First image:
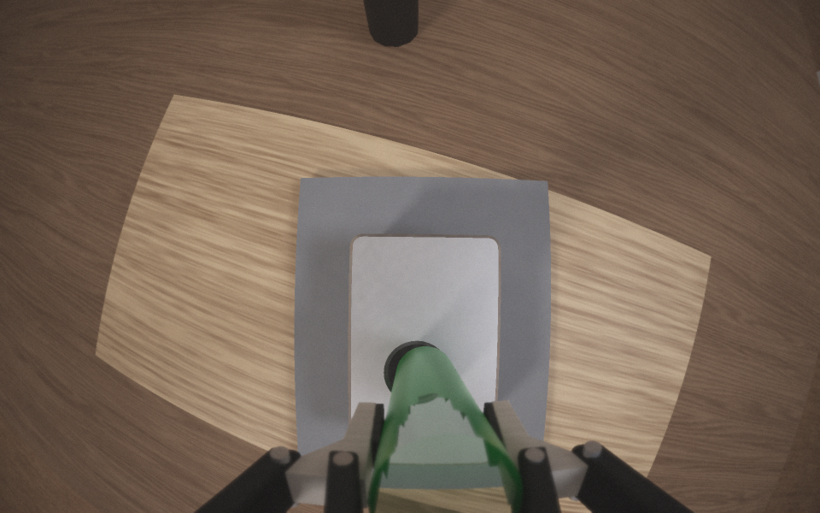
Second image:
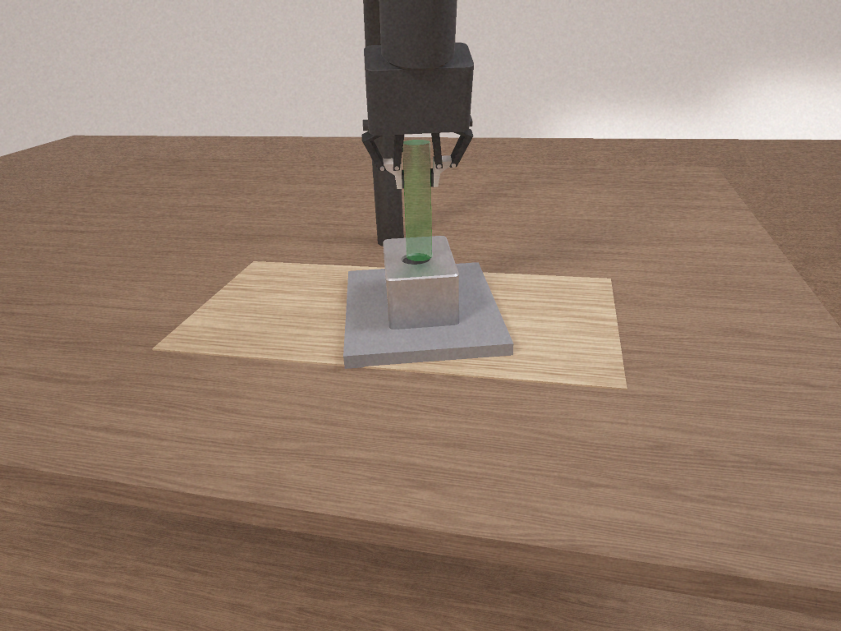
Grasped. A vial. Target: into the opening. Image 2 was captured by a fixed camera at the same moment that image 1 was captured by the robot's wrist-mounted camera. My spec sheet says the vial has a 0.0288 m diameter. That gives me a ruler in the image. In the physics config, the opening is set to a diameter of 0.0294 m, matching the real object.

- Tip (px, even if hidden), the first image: (425, 374)
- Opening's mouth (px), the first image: (416, 373)
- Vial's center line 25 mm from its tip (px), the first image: (426, 385)
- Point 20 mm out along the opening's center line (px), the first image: (416, 382)
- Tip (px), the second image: (419, 257)
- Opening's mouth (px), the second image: (415, 258)
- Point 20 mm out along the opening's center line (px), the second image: (415, 241)
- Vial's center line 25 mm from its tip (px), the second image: (418, 235)
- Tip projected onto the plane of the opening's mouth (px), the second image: (419, 258)
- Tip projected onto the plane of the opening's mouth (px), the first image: (424, 373)

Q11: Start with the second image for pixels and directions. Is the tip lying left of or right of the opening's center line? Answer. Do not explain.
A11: Right

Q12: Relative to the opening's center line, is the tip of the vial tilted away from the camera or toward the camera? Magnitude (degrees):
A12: Toward, 1.0 degrees
